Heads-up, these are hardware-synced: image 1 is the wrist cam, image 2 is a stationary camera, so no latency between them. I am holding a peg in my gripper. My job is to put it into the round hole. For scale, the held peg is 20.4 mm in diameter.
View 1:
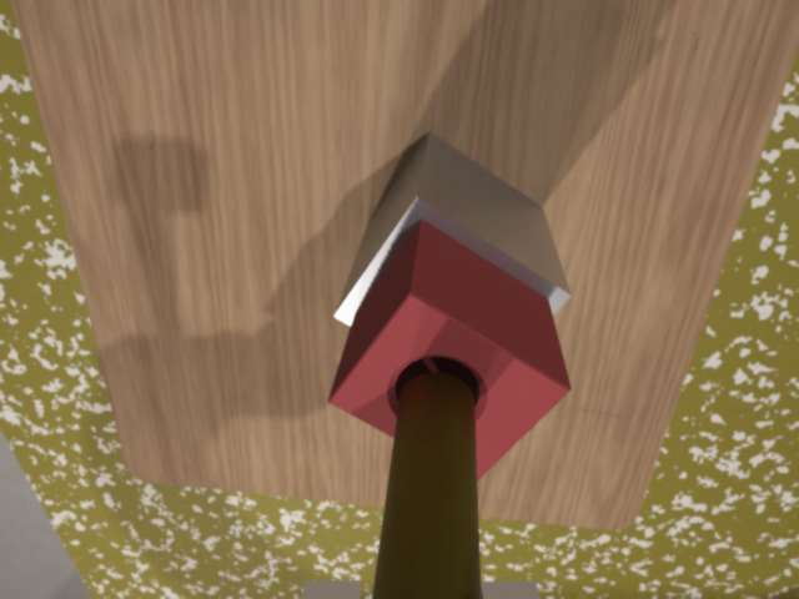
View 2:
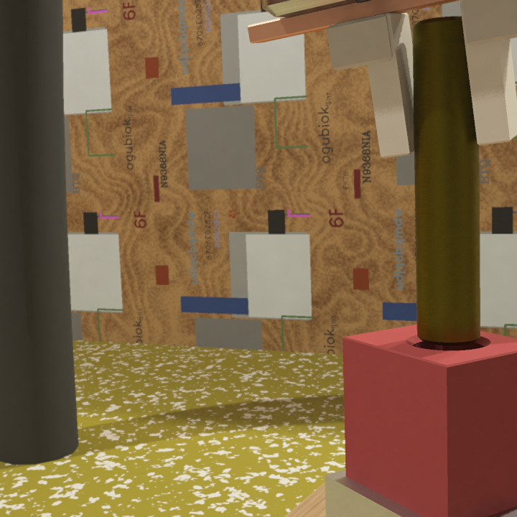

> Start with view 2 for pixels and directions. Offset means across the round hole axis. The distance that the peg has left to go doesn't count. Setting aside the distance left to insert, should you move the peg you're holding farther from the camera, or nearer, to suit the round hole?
Nearer
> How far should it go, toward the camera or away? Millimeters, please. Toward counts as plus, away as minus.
+1.1 mm
